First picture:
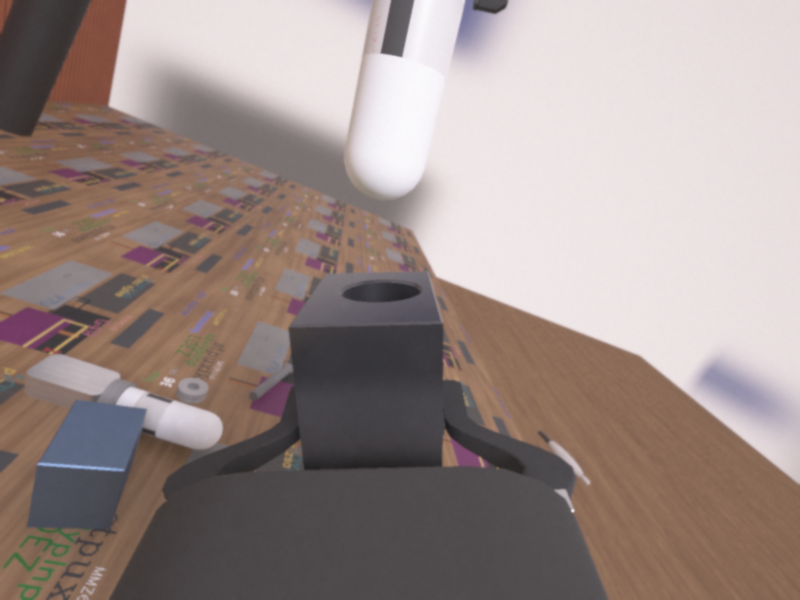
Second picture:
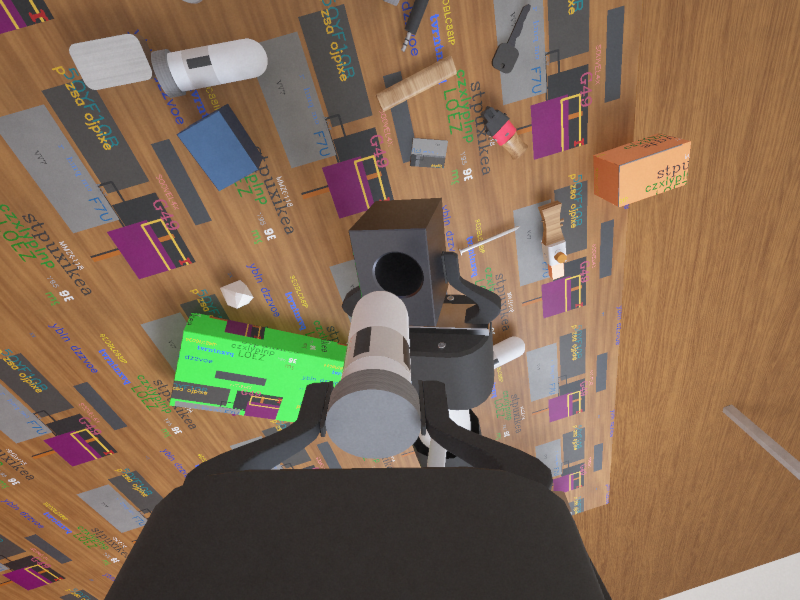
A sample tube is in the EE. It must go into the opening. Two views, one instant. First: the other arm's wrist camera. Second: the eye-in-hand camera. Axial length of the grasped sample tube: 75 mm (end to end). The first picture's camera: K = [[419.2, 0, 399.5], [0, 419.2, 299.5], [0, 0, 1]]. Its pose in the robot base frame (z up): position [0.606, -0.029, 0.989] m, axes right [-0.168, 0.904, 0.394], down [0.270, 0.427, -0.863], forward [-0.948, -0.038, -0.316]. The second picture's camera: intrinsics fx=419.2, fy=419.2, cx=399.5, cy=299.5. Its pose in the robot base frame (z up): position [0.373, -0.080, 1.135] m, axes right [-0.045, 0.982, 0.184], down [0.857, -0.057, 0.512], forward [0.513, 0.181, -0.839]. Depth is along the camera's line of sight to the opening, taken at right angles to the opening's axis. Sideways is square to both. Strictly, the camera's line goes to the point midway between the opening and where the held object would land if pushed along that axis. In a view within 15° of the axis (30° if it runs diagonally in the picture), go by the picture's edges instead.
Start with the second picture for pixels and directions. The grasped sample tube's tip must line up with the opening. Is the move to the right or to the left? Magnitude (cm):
right, 0.04 cm
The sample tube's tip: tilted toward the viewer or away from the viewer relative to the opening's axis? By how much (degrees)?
away, 8°
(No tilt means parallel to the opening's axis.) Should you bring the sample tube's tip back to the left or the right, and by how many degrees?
The right, 12°
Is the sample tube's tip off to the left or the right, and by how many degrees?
The left, 12°
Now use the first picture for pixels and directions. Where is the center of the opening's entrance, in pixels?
(381, 289)
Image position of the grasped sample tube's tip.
(376, 198)
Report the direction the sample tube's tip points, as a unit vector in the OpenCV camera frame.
[-0.23, 0.93, 0.28]
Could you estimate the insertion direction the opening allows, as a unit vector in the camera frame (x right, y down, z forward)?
[0.02, 0.95, 0.30]
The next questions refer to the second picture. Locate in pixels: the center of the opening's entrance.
(397, 275)
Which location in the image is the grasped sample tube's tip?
(381, 304)
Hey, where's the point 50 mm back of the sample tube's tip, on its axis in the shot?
(376, 374)
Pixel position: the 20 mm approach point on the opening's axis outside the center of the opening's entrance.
(387, 295)
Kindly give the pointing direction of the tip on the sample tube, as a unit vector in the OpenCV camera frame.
[-0.01, -0.49, 0.87]
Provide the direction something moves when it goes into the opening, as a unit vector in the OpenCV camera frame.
[0.24, -0.51, 0.82]
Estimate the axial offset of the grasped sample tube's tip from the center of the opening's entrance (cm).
2.94 cm
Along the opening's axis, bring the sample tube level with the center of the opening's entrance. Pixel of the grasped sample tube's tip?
(397, 275)
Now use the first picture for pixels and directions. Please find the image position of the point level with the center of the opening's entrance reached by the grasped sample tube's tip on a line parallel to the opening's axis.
(380, 289)
